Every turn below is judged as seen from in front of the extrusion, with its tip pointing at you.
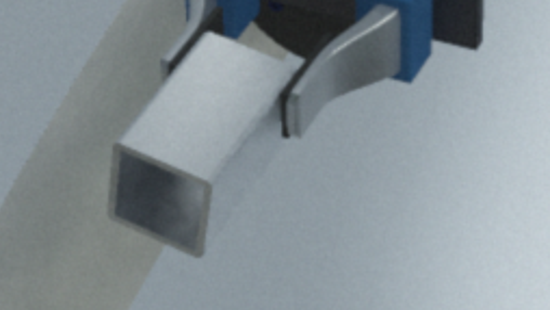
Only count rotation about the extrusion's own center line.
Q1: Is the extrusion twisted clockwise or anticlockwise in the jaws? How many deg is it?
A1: 10° clockwise
